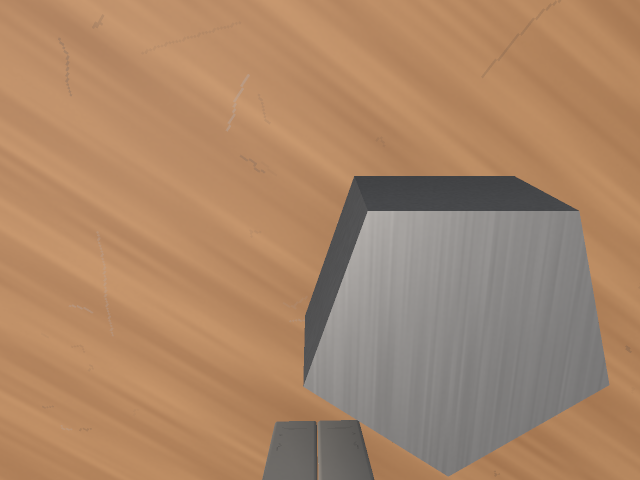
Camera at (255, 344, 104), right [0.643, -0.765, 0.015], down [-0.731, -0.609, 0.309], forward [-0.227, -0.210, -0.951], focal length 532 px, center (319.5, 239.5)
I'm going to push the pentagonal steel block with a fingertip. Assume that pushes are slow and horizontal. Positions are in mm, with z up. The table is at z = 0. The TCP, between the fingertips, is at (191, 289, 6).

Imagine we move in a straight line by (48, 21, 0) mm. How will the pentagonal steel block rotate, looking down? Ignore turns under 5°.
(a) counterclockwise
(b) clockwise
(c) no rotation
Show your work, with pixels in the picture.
The push goes from (317, 464) to (394, 252).
In the picture, it goes mostly up.
The center of mass is at (442, 306). Projected to the push's height, it's at (433, 290).
The push's line passes left of the center of mass.
Pushing up, left of the center of mass, turns it clockwise.
Answer: b
